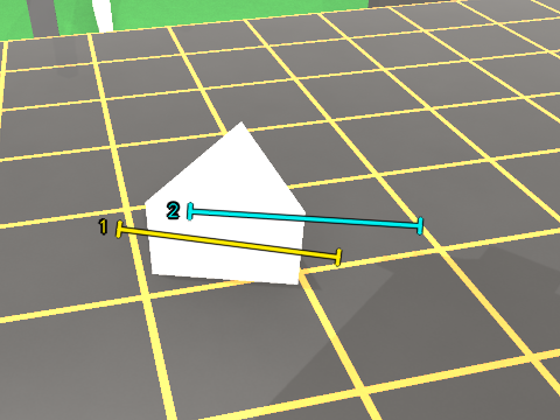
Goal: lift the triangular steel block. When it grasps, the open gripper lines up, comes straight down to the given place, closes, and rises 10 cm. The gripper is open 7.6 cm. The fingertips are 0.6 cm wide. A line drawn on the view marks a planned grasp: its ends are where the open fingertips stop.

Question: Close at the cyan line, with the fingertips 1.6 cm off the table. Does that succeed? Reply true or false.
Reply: false
